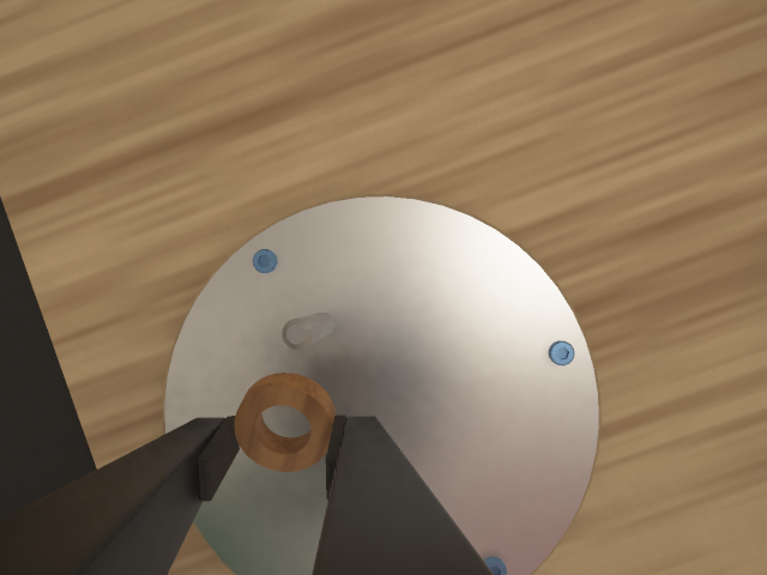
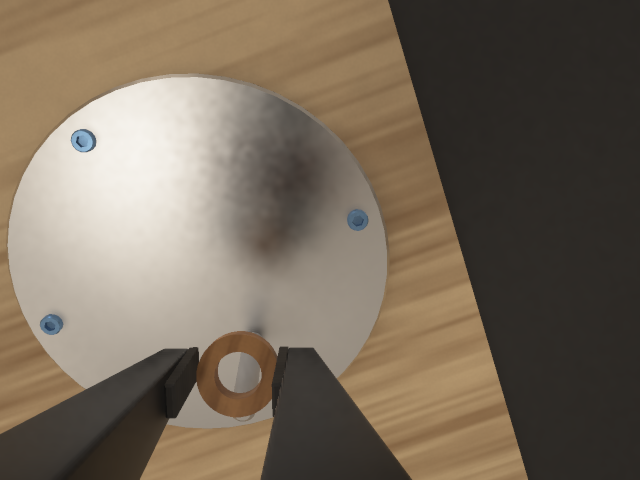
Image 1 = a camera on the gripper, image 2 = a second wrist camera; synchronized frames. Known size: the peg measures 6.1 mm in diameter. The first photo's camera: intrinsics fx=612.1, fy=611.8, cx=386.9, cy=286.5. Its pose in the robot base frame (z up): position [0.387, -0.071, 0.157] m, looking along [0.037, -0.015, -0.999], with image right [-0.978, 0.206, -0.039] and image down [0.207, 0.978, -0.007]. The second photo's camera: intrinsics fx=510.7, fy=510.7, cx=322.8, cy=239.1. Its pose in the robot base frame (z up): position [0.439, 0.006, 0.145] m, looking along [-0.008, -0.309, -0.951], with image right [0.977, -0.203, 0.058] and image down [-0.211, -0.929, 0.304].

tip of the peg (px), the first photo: (296, 334)
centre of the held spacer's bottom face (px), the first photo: (288, 414)
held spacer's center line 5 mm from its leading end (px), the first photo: (283, 429)
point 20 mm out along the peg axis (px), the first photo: (272, 343)
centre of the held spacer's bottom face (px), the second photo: (240, 370)
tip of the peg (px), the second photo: (242, 414)
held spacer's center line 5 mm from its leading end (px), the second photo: (238, 375)
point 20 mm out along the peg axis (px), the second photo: (233, 475)
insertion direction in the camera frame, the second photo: [-0.06, -0.30, 0.95]
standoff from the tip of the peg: 4 mm
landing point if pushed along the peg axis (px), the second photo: (242, 360)
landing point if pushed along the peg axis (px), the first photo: (293, 410)
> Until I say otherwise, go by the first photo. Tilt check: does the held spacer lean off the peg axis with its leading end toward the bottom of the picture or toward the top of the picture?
up
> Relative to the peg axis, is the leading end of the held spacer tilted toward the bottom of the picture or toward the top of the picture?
up
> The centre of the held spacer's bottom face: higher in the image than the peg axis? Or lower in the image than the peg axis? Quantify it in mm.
lower, 15 mm
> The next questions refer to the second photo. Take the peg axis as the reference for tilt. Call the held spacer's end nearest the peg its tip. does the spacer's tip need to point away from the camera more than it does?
no
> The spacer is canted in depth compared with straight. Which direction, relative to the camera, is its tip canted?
Away from the camera
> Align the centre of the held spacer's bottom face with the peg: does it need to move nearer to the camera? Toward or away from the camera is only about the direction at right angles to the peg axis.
no
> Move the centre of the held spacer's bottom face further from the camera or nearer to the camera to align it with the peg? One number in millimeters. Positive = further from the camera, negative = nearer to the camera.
14
